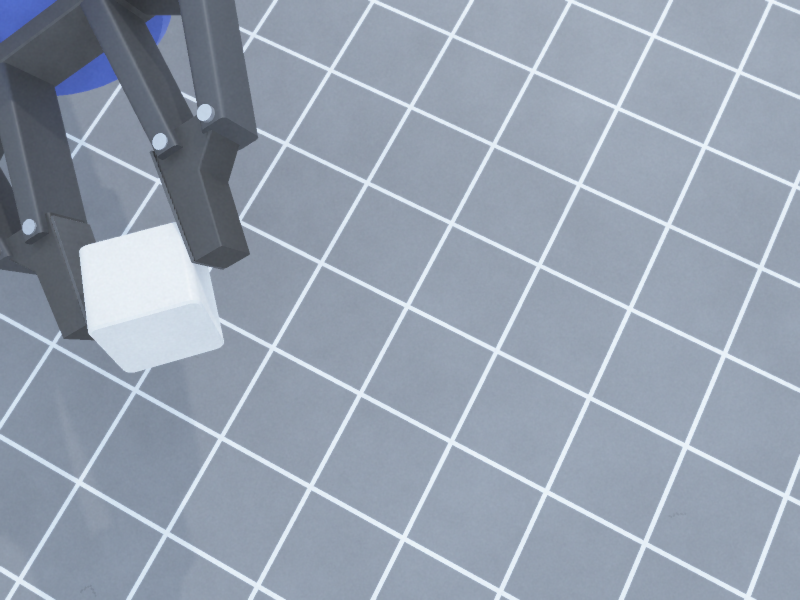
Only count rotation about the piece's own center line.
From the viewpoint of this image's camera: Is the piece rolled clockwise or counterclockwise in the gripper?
clockwise
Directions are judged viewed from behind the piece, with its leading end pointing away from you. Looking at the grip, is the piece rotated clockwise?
no
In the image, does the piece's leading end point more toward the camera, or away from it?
toward
